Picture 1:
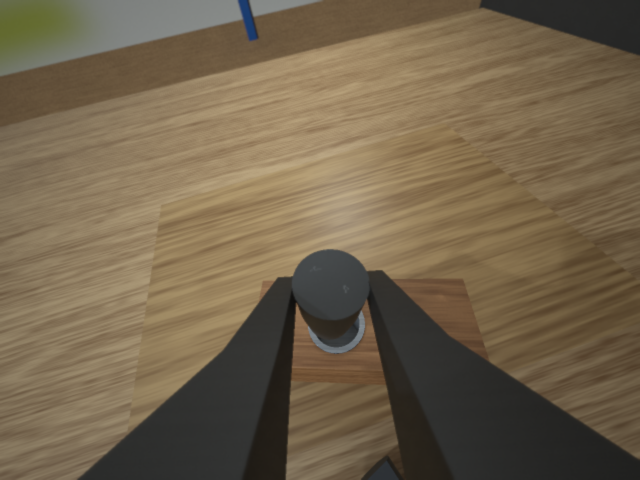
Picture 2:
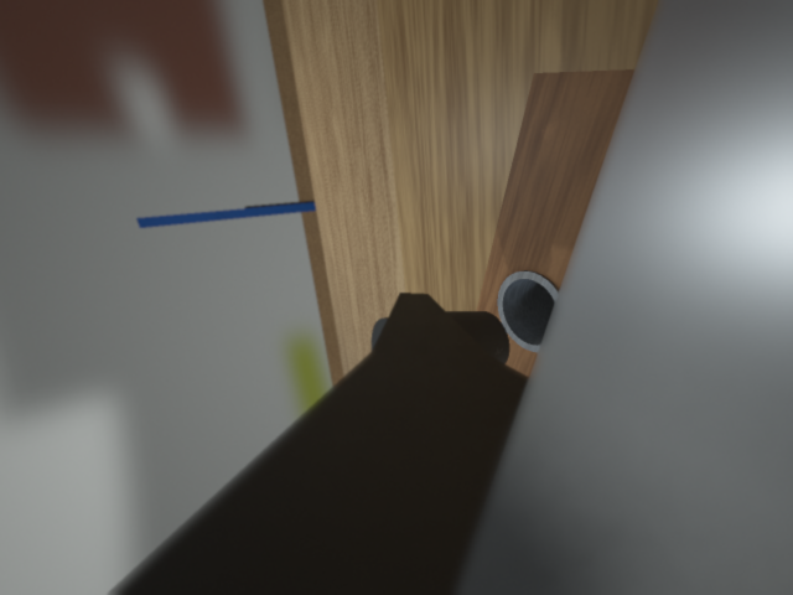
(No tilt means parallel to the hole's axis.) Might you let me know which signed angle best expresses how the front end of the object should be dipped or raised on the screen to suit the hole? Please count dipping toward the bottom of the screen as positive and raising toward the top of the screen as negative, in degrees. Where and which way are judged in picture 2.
-4°
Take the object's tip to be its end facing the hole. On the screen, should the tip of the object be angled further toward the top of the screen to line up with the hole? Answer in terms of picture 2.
Yes
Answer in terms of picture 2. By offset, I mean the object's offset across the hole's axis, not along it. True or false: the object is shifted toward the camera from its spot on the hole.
True
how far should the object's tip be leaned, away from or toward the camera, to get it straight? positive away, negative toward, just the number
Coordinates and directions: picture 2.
-4°
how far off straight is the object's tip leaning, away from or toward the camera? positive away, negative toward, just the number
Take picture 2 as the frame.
+4°
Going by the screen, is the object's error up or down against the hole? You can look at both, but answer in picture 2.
The error is down on the screen.
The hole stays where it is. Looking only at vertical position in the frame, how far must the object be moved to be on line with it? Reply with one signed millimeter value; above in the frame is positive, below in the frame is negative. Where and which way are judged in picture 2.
+4.3 mm
